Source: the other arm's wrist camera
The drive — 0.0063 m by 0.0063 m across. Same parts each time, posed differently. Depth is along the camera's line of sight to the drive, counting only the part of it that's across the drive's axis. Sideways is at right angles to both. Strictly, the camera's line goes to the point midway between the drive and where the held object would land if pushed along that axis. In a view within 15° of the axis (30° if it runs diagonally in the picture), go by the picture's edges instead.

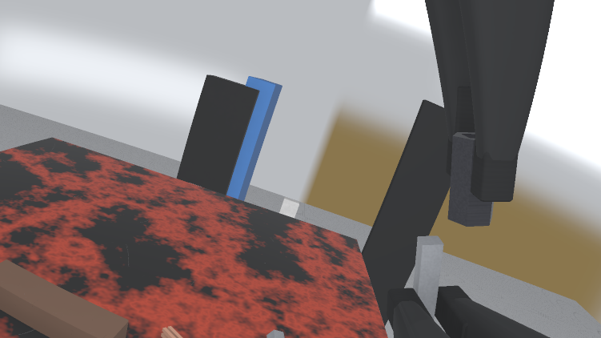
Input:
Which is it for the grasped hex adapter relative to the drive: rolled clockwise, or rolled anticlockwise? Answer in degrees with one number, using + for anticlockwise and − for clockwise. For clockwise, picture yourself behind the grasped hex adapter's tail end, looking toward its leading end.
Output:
1
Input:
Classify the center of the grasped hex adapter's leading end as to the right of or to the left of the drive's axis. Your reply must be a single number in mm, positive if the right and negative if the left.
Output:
10.8

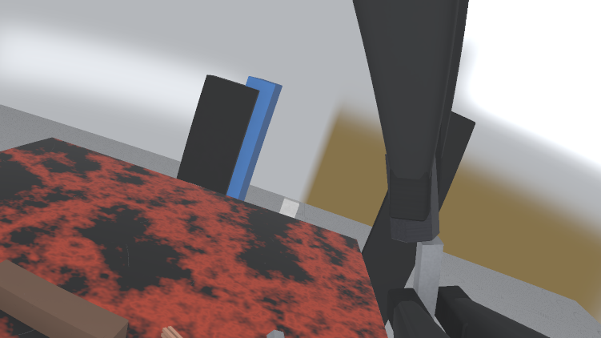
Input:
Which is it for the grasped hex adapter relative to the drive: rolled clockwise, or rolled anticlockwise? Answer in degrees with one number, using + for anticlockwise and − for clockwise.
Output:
-3
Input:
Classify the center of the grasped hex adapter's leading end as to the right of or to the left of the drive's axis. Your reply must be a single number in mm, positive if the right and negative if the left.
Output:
-4.3
